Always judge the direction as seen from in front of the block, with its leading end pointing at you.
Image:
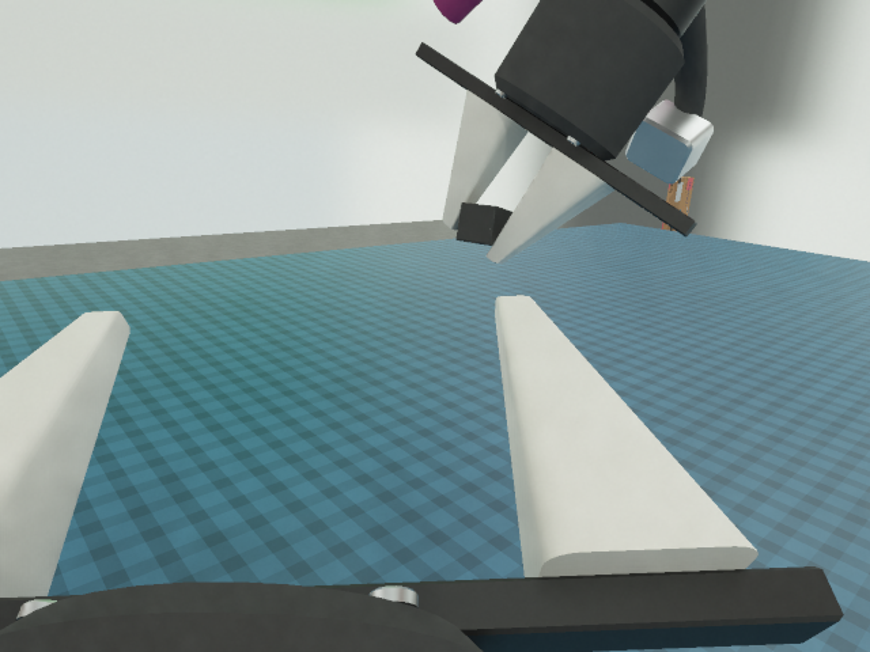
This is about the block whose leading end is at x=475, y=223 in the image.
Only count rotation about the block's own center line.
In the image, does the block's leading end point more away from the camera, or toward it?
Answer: toward
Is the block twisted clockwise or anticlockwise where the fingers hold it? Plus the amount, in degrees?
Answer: 28 degrees anticlockwise
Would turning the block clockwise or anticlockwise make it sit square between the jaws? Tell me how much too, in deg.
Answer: 28 degrees clockwise
